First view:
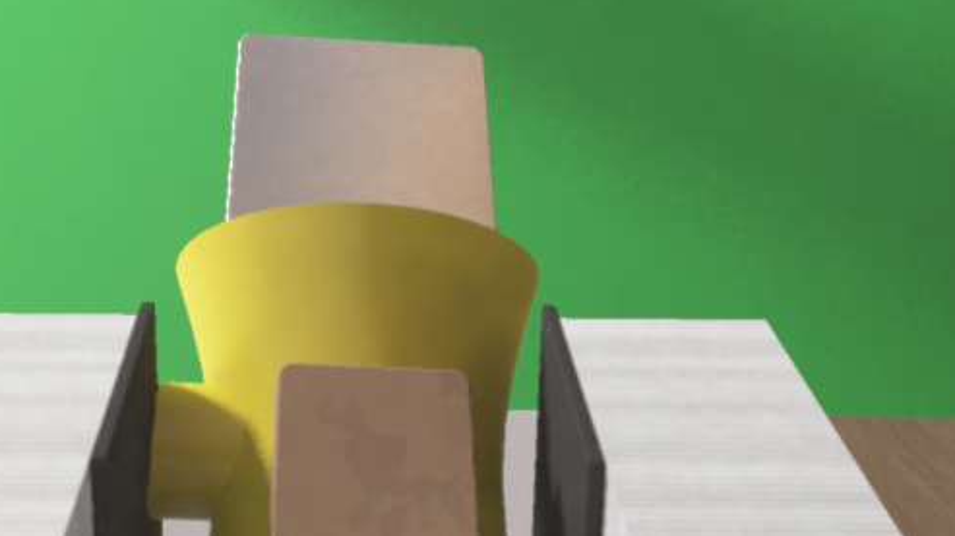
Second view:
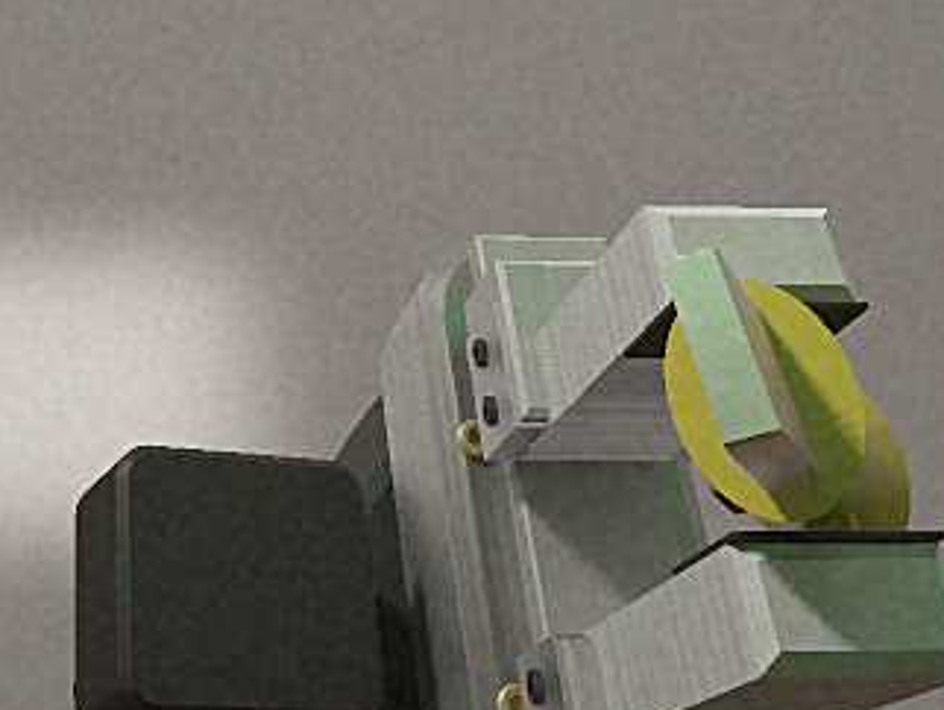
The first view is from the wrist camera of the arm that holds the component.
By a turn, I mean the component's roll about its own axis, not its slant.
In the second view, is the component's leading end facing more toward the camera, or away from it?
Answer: toward
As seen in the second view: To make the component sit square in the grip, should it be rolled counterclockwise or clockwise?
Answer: clockwise
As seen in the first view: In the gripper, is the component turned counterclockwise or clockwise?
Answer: clockwise
